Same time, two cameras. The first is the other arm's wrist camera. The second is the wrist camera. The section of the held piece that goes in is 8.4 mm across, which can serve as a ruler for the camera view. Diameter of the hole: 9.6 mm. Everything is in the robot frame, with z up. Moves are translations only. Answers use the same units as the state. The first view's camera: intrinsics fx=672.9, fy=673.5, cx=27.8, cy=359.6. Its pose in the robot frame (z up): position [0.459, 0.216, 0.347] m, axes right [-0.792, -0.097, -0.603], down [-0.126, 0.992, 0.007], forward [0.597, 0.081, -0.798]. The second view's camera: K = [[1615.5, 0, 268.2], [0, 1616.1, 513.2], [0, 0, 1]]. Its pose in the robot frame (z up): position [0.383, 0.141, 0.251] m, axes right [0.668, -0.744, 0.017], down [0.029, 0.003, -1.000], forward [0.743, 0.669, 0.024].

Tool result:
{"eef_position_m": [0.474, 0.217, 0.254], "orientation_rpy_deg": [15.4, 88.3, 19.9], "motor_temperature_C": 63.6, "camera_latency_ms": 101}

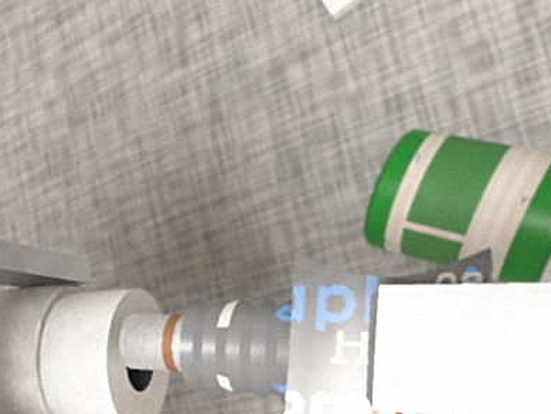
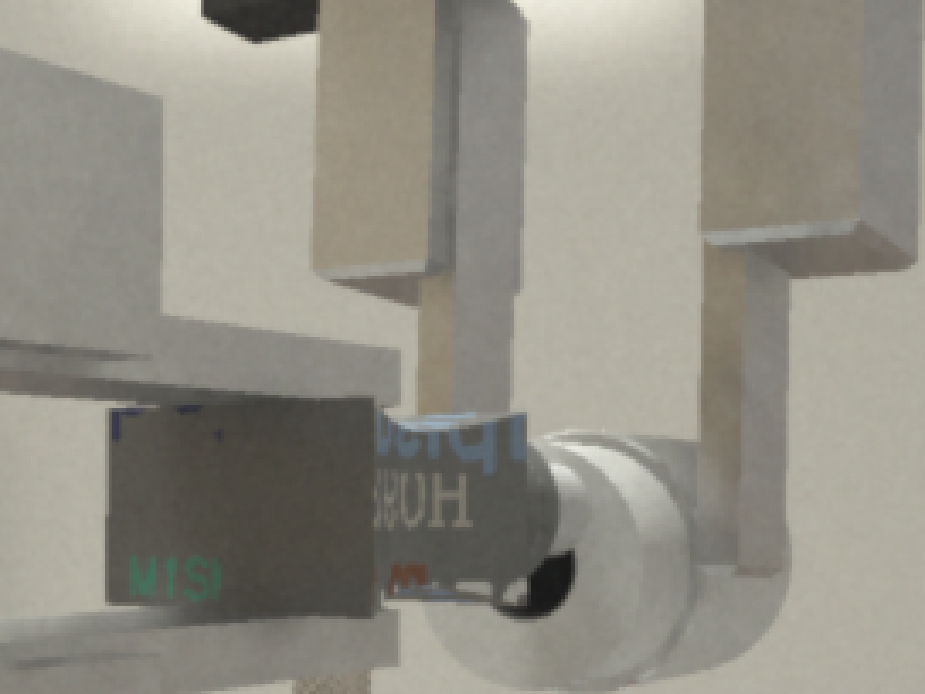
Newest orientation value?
[15.4, 88.3, 19.9]
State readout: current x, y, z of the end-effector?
[0.474, 0.217, 0.254]
